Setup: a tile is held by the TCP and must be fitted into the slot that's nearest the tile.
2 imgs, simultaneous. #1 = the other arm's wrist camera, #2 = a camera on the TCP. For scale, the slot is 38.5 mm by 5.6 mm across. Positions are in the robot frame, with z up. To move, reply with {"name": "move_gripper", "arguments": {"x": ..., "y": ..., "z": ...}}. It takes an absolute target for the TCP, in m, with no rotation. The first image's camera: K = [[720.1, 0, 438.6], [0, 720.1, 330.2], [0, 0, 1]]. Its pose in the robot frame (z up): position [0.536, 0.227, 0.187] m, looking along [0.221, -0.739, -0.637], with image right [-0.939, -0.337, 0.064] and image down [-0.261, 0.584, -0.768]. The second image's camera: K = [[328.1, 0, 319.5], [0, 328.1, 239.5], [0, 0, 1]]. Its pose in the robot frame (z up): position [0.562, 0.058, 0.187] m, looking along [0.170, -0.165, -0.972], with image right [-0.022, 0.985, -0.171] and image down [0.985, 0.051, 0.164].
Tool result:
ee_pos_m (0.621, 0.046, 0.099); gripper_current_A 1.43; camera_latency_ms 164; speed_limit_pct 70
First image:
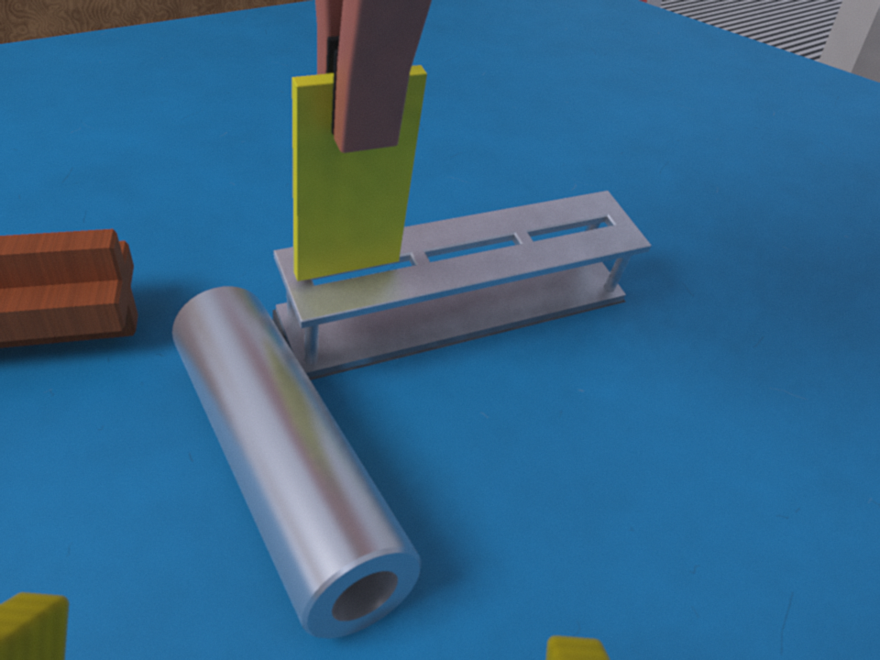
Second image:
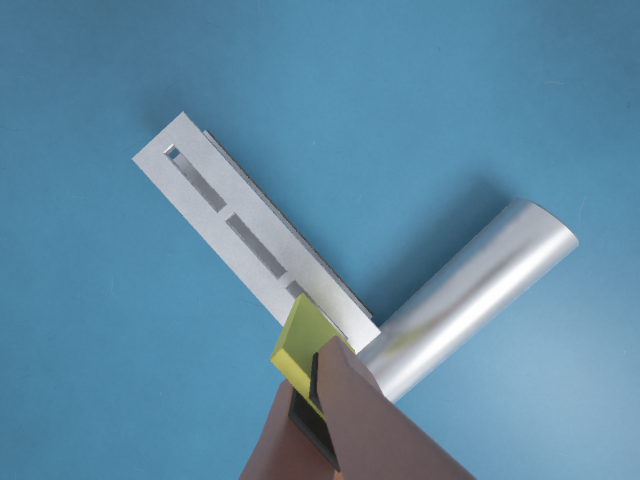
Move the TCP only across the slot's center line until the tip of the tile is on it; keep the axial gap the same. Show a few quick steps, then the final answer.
Now at (0.621, 0.046, 0.099)
Move by (-0.005, -0.004, 0.000)
x: 0.621 - 0.005 = 0.616
y: 0.046 - 0.004 = 0.042
z: 0.099 + 0.000 = 0.099
Final answer: {"name": "move_gripper", "arguments": {"x": 0.616, "y": 0.042, "z": 0.099}}
